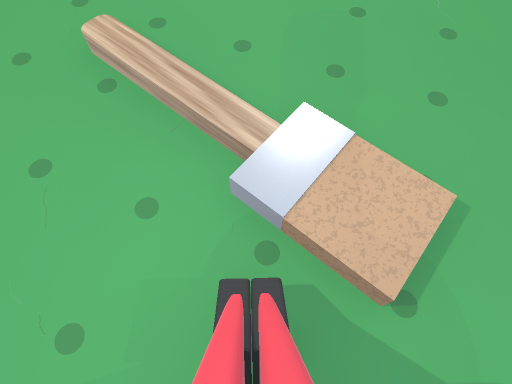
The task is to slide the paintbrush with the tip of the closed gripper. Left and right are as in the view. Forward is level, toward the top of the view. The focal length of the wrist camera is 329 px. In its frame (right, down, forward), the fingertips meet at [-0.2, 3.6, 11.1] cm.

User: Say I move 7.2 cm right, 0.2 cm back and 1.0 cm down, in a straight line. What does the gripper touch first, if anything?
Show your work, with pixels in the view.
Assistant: Path of the gripper's tip: [250, 297] to [447, 308]
Height above the table: 0.7 cm to -0.4 cm
After 0.6 cm, a finger hits the table at [293, 318].
Answer: The table

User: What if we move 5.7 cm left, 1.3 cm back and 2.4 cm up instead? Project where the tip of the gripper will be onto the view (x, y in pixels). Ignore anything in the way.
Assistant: [24, 335]

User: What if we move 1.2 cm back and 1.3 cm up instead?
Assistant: [250, 334]
